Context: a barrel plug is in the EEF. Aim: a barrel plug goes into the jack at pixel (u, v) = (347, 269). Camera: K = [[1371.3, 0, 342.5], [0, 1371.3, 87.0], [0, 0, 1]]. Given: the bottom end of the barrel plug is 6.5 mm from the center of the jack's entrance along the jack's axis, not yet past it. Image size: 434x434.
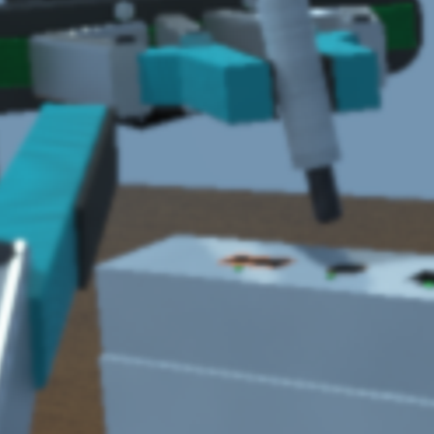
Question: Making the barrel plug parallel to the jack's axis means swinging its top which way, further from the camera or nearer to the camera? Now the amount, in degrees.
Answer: 3° nearer

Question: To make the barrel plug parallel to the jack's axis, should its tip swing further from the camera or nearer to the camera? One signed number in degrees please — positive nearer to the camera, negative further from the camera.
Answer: -3

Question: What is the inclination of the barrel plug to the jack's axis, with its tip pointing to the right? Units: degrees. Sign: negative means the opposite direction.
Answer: 8

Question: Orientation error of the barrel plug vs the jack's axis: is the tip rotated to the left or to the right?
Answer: right

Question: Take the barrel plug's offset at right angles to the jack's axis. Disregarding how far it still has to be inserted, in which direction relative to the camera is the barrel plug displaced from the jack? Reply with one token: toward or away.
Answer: away

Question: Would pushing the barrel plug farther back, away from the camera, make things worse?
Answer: Yes

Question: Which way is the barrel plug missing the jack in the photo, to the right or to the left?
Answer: It's missing it to the left.

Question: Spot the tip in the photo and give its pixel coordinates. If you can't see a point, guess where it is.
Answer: (330, 221)

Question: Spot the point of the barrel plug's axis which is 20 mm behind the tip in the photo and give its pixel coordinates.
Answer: (307, 117)

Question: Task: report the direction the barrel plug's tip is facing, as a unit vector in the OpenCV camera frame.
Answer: [0.21, 0.97, 0.07]

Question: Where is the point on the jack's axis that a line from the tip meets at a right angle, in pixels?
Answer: (344, 234)

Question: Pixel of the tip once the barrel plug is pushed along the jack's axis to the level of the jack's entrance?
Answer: (332, 254)

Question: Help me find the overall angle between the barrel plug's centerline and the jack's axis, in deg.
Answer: 9
